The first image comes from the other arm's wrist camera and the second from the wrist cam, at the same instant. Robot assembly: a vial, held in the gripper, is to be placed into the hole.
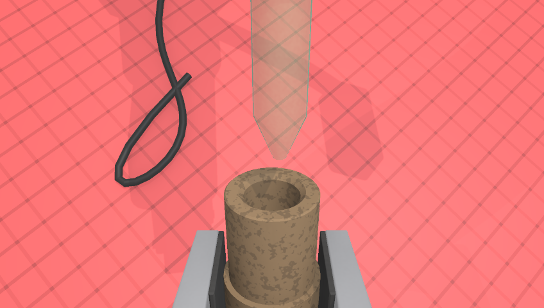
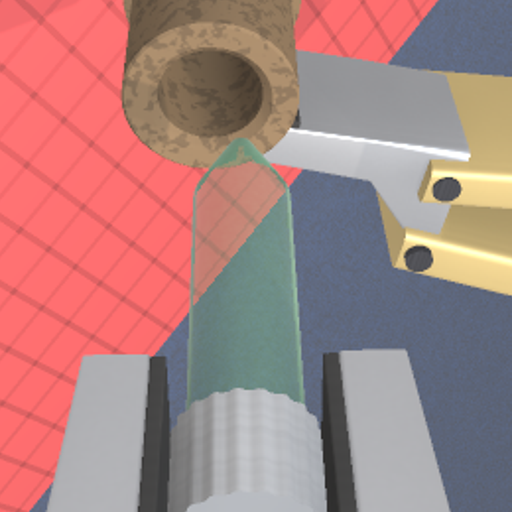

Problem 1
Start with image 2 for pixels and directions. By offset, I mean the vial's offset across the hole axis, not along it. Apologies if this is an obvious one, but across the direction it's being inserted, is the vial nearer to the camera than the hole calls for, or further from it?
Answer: nearer
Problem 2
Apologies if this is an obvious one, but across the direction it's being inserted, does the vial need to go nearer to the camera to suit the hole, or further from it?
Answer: further
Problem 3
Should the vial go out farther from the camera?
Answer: Yes
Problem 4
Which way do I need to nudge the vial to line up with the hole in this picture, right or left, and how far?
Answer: Left, 3.9 mm
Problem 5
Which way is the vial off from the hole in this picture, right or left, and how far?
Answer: Right, 3.9 mm
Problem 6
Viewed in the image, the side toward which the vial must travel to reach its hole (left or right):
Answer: Left
